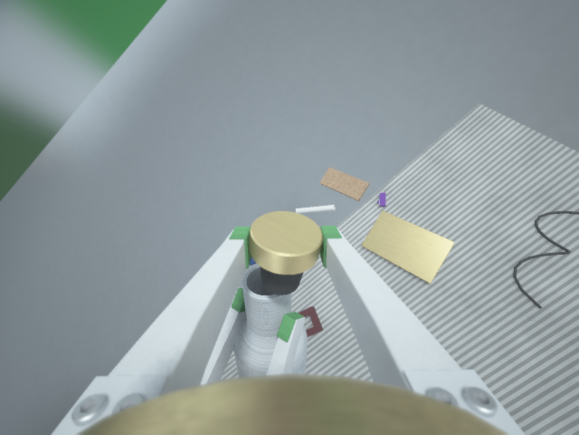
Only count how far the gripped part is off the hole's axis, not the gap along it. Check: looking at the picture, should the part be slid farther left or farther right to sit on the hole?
Farther left
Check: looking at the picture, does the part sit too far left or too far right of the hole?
Too far right
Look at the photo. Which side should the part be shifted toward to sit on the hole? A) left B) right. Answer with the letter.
A
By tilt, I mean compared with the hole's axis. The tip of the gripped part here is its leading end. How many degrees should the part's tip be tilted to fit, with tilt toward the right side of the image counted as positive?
6°
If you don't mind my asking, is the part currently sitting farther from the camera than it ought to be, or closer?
closer
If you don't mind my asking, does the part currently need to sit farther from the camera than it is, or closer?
farther
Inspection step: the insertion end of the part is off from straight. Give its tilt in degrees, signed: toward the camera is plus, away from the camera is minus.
-4°
